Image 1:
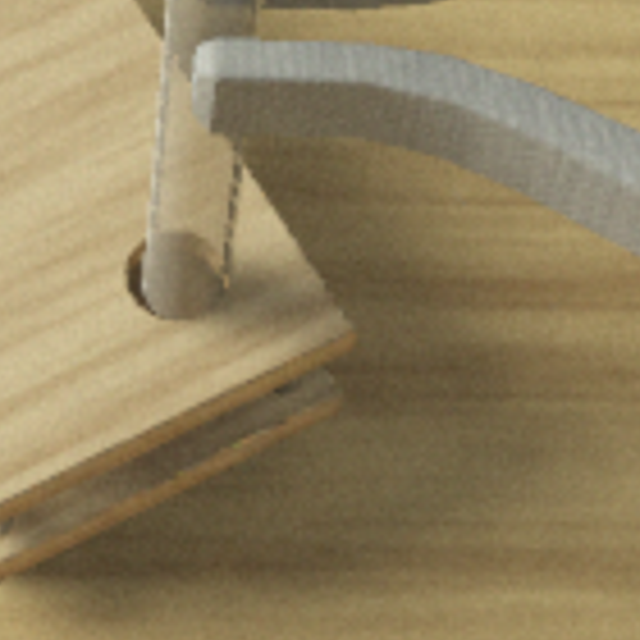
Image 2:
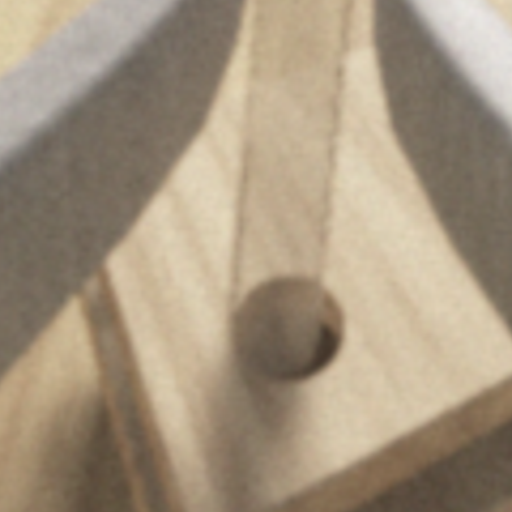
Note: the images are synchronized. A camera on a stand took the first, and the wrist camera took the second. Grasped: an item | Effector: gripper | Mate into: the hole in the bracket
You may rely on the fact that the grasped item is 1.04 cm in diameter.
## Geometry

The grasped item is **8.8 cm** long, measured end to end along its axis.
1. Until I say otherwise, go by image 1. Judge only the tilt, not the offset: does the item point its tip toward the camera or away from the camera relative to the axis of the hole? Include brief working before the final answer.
If it were straight, the item would be seen about 29° from end-on
It's seen about 34° from end-on
Its top leans 34 - 29 = 5° away from the camera, so its tip points toward the camera
Final answer: Toward
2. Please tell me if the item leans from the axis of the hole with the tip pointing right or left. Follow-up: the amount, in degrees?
1° right
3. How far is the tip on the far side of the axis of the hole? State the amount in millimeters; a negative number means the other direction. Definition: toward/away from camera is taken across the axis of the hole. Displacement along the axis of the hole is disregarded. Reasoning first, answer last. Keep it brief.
Image 1: tip at [185, 287], hole at [176, 275]
Image 2: tip at [271, 329], hole at [289, 325]
Let g be the gap along the axis, d the offset away from image 1's camera, and s the offset to the right in image 1
s ≈ 1.3 mm
In image 1 it looks -1.3 mm out along the axis: 0.49 g + 0.87 d = -1.3
In image 2 it looks -0.3 mm out along the axis: 0.66 g - 0.14 d - 0.74 s = -0.3
Solving: g = 0.6 mm, d = -1.8 mm
Final answer: -1.8
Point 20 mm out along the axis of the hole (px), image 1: [186, 192]
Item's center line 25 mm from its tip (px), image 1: [197, 167]
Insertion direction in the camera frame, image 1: [-0.04, 0.55, 0.83]
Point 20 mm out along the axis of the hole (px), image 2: [289, 167]
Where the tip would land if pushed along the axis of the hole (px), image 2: [271, 333]
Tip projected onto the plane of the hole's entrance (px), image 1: [185, 289]
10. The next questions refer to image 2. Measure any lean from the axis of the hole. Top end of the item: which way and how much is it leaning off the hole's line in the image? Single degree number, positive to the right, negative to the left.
5°
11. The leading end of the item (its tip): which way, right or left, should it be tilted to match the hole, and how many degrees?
Right, 5°
